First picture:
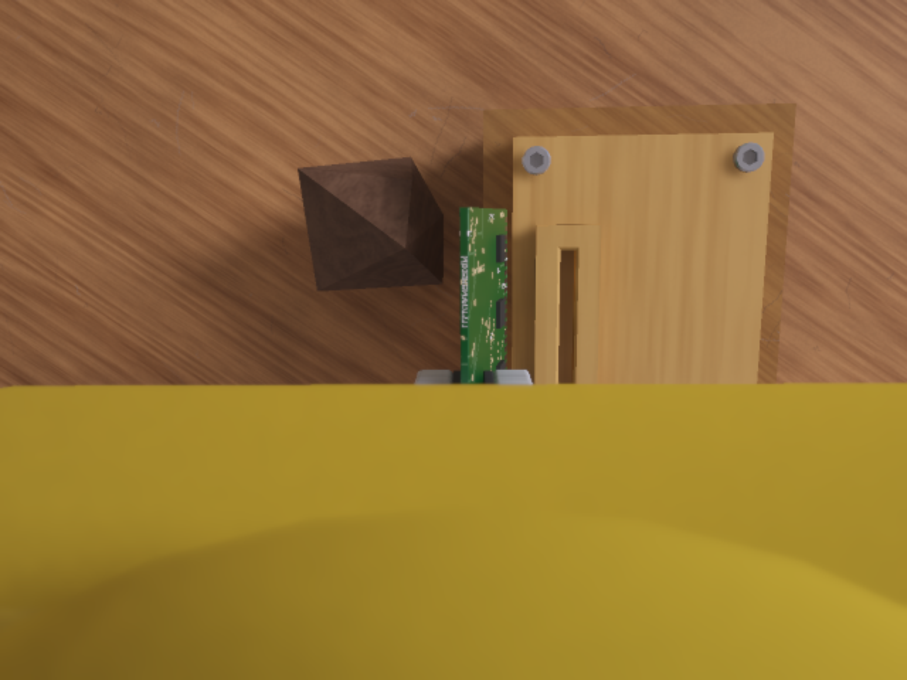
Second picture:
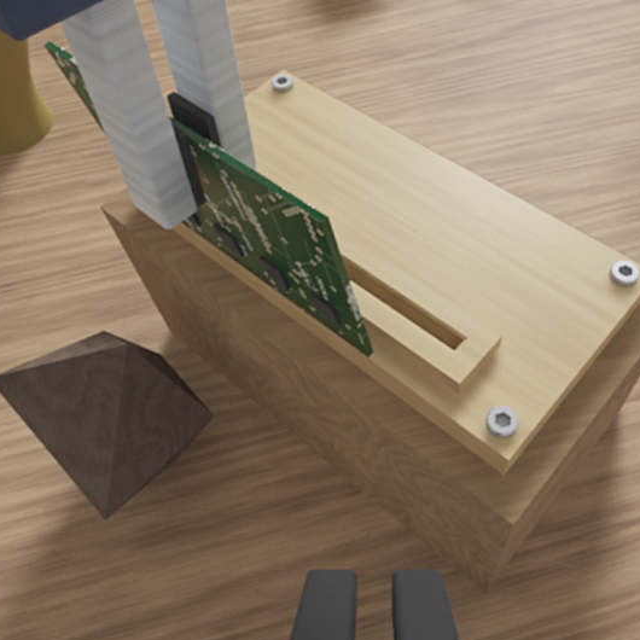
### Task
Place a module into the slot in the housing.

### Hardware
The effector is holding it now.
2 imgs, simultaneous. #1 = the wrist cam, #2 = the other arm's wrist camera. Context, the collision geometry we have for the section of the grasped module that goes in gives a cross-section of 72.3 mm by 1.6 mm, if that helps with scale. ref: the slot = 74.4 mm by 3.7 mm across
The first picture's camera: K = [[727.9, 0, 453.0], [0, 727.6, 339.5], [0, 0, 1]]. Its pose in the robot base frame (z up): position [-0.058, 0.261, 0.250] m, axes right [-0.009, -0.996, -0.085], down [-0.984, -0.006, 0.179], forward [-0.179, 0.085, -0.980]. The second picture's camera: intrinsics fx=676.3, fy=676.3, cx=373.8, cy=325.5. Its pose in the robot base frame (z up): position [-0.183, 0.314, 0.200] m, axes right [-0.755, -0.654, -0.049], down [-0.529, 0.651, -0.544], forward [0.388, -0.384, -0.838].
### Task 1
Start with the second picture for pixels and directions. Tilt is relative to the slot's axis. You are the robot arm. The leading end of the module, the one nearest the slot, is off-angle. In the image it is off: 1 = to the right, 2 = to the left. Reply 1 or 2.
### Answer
1
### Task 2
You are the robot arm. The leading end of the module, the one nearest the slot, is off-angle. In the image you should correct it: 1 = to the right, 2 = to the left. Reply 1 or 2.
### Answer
2
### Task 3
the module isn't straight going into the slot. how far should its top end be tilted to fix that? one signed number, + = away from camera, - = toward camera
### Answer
+3.7°
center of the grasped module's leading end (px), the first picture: (503, 363)
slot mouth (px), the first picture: (565, 403)
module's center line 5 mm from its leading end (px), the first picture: (500, 367)
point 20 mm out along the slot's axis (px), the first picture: (571, 428)
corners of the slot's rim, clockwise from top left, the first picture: (560, 250), (576, 249), (570, 546), (555, 546)
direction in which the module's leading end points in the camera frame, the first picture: [0.21, -0.17, 0.96]
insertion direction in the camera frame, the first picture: [0.09, -0.18, 0.98]
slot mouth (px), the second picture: (331, 258)
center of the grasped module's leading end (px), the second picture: (251, 269)
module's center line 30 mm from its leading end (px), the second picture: (204, 184)
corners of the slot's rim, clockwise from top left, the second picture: (219, 190), (229, 182), (464, 338), (454, 349)
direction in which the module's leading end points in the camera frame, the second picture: [0.14, 0.46, 0.88]
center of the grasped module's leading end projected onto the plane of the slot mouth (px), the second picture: (253, 275)
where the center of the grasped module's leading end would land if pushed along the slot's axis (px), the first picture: (503, 361)
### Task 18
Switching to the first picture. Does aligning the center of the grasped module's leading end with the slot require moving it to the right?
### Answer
yes
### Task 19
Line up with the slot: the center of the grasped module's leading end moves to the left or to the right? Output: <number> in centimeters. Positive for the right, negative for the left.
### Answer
1.51
